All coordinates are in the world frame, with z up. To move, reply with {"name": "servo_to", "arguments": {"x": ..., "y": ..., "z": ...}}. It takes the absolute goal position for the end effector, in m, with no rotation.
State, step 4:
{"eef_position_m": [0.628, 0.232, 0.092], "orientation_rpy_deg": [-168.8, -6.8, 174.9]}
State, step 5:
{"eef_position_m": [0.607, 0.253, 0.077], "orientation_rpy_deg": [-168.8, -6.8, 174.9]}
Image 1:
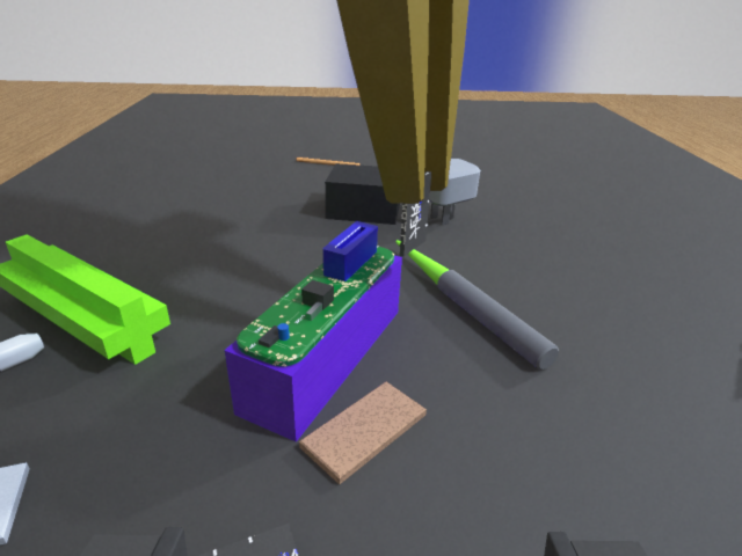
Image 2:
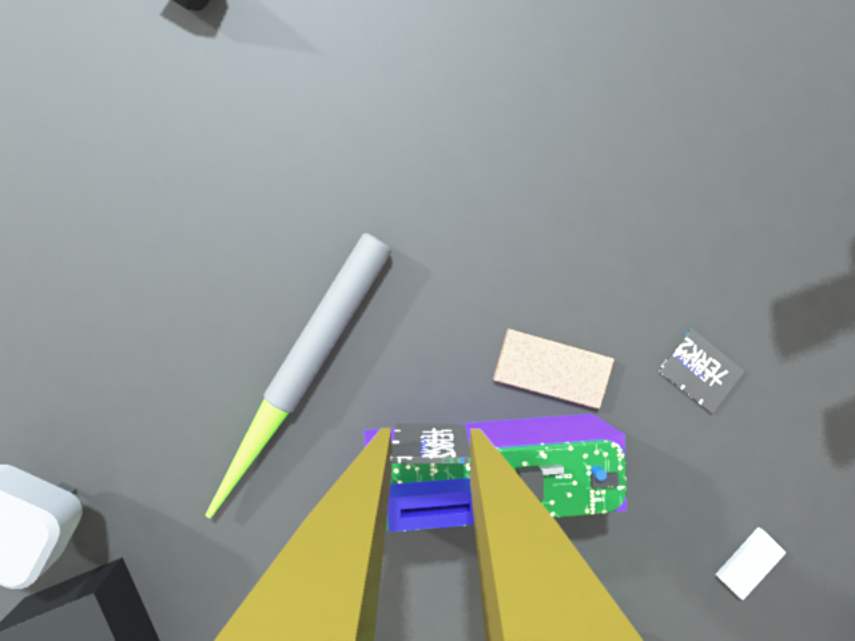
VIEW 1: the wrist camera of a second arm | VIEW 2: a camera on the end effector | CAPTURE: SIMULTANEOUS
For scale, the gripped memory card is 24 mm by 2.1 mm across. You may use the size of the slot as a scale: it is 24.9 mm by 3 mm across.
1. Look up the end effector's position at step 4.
[0.628, 0.232, 0.092]
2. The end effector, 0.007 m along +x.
{"name": "servo_to", "arguments": {"x": 0.614, "y": 0.253, "z": 0.077}}
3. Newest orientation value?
[-168.8, -6.8, 174.9]
